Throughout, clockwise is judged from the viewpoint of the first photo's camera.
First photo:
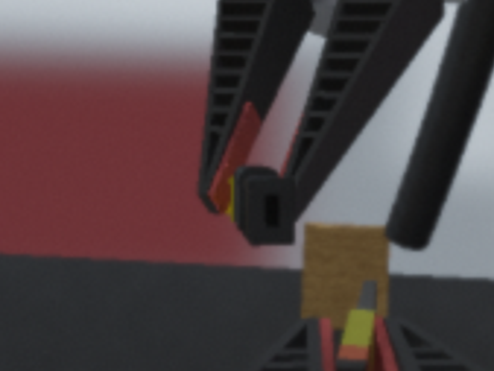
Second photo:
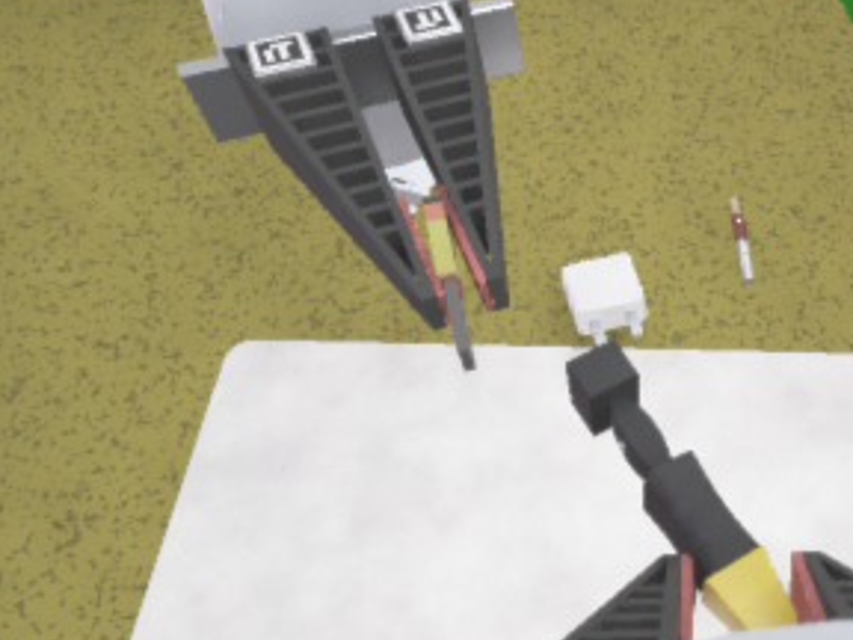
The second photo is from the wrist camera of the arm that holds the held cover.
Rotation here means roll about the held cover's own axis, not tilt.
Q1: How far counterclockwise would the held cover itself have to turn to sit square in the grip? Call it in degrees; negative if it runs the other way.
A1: -5
